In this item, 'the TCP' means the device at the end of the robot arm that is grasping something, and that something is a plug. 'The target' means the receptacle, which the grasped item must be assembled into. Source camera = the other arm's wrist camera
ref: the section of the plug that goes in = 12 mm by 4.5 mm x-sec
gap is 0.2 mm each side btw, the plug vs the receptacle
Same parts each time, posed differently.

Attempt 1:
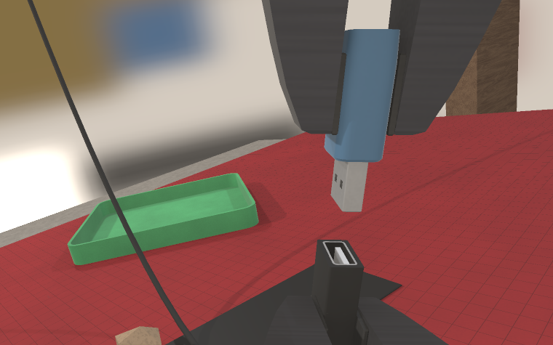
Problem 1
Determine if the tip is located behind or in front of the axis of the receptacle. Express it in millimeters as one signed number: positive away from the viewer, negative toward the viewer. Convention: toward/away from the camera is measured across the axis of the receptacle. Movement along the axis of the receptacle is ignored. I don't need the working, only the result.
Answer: 0
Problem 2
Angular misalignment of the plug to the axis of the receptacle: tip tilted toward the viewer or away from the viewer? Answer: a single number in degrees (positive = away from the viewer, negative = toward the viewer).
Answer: 0
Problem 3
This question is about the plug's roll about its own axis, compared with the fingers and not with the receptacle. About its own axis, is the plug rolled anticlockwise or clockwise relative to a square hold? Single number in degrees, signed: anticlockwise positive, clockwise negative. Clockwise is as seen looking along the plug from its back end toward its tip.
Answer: 0
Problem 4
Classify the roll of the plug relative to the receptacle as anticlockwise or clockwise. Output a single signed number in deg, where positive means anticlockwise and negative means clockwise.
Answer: 0
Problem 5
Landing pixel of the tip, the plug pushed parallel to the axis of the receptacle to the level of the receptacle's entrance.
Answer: (339, 252)

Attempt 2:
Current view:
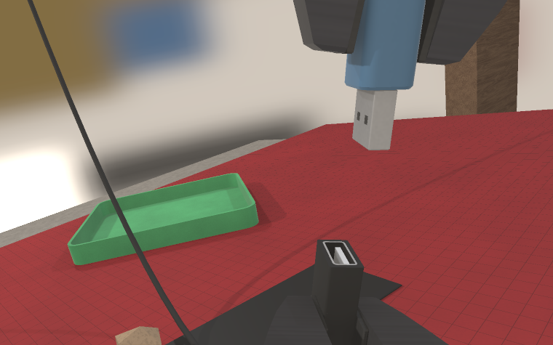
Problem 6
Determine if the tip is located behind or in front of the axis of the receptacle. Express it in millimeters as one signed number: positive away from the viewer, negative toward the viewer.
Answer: -3
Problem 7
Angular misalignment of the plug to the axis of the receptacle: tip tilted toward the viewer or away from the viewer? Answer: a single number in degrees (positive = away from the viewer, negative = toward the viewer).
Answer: 2
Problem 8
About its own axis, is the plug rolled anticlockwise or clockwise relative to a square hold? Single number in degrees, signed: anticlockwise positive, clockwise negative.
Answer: 0
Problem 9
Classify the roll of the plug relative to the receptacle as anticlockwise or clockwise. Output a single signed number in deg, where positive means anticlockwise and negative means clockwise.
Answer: 1
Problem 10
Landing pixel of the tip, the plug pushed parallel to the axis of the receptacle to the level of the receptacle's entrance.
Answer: (353, 260)

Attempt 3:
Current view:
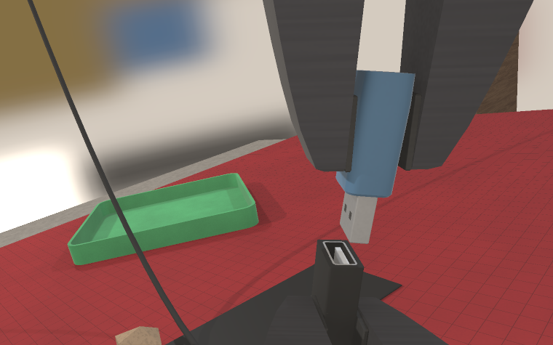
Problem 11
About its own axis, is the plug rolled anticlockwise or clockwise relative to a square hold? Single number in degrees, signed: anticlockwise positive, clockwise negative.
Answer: -3
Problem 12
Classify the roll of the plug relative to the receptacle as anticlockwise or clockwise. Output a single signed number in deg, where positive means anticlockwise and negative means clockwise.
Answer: -2
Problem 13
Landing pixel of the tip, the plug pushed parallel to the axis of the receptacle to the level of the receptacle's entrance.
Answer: (350, 253)

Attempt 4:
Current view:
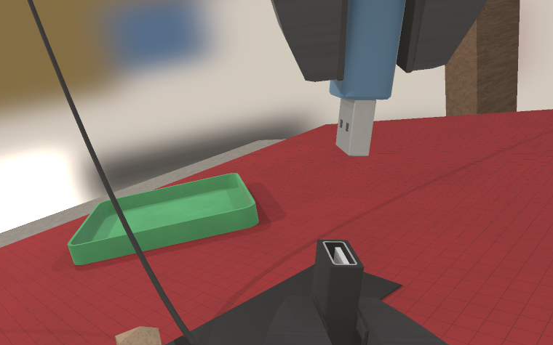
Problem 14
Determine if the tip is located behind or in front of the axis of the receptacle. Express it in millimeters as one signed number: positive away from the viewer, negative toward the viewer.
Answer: 0
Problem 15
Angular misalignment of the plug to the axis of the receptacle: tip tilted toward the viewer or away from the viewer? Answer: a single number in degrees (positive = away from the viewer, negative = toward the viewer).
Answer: 0
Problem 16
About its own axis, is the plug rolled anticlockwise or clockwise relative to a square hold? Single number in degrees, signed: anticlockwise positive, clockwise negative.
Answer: 1
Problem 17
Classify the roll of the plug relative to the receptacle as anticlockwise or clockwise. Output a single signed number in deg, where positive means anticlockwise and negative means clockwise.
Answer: 0
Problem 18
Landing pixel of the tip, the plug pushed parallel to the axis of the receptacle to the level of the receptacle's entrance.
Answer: (338, 252)

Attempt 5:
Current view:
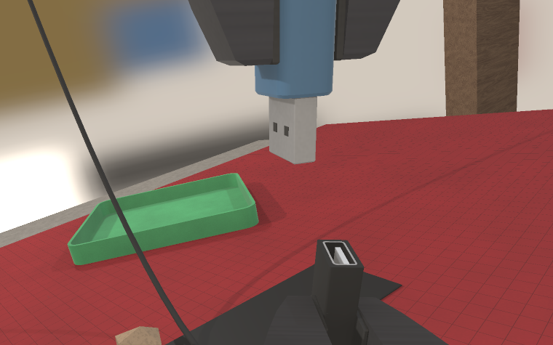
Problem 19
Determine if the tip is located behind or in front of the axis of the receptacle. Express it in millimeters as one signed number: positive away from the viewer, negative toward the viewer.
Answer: -17
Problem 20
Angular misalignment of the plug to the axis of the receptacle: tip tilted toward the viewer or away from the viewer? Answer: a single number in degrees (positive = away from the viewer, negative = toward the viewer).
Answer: 1
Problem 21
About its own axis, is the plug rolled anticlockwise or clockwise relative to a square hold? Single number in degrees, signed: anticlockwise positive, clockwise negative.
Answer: 0
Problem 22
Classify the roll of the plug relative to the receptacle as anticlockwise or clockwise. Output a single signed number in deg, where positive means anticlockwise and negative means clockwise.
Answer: 18
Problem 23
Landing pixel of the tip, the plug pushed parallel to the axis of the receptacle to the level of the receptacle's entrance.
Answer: (282, 278)
